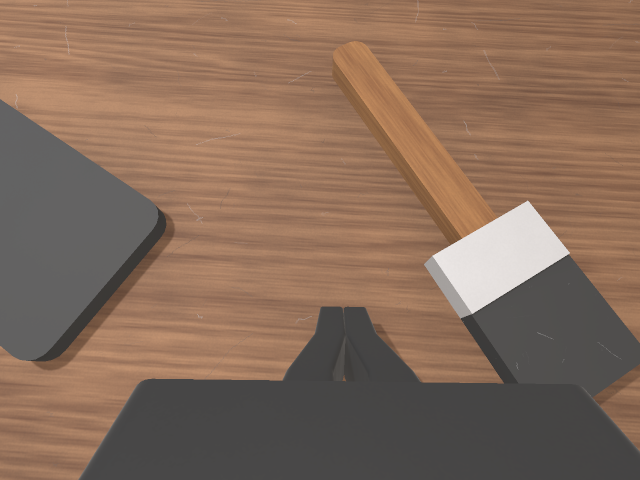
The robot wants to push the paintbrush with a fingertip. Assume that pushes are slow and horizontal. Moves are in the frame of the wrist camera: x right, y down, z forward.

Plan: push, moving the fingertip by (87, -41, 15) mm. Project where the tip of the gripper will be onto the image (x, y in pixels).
(547, 223)

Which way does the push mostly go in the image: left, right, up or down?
right

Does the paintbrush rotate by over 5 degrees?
Yes.
